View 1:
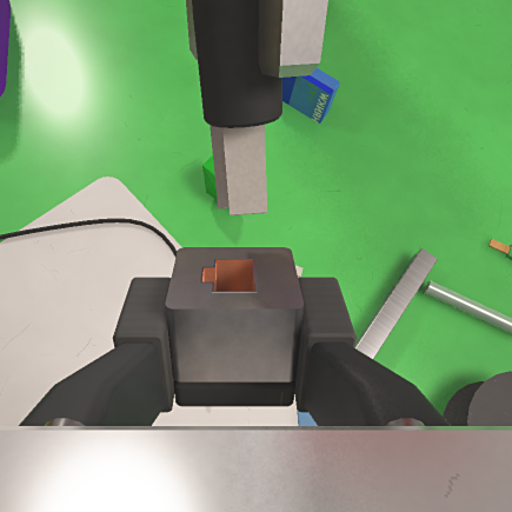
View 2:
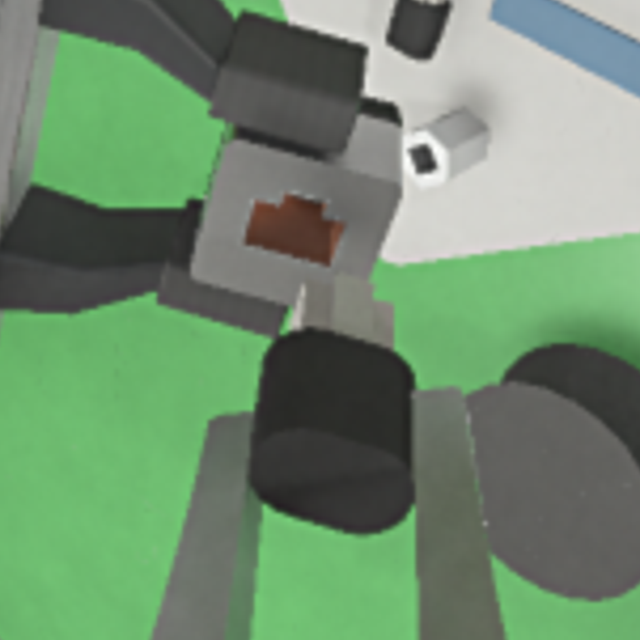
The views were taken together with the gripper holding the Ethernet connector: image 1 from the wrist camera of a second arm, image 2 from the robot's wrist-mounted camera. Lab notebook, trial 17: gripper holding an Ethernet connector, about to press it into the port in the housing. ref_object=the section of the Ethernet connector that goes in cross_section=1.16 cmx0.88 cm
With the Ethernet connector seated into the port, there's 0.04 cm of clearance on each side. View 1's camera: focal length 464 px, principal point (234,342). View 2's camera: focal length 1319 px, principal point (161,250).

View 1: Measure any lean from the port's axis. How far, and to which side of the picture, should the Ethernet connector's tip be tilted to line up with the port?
4° to the left
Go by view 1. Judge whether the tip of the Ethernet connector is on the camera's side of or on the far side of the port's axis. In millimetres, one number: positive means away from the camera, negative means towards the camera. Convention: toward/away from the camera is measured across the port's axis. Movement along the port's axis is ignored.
7.9
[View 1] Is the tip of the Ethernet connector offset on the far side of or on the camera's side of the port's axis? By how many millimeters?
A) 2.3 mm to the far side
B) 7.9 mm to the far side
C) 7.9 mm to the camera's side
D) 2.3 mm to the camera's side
B
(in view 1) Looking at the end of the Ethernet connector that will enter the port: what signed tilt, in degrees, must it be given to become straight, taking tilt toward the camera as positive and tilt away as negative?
2°
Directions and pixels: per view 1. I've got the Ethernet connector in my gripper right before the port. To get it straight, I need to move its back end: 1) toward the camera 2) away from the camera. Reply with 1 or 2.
2
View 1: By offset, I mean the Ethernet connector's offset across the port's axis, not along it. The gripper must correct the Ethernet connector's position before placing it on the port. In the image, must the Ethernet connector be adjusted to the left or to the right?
To the left
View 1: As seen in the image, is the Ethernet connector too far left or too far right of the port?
Too far right
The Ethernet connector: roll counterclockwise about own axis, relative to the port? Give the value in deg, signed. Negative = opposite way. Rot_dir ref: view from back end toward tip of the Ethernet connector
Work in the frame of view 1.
-1
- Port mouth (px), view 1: (234,274)
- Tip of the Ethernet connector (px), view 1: (248,202)
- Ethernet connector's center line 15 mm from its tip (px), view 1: (243,114)
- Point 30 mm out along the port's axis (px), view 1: (234,93)
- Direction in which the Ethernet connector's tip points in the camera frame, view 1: [0.07, 0.79, 0.61]
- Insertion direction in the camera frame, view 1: [0.00, 0.81, 0.59]
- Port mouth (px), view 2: (293,233)
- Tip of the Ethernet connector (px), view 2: (341,310)
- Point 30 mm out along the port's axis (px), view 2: (278,374)
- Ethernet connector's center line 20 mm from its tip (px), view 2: (336,401)
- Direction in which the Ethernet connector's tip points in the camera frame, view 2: [0.15, -0.48, 0.86]
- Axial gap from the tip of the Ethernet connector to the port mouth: 10.9 mm
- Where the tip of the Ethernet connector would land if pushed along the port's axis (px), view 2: (343,263)
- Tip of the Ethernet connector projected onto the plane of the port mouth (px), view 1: (247,256)
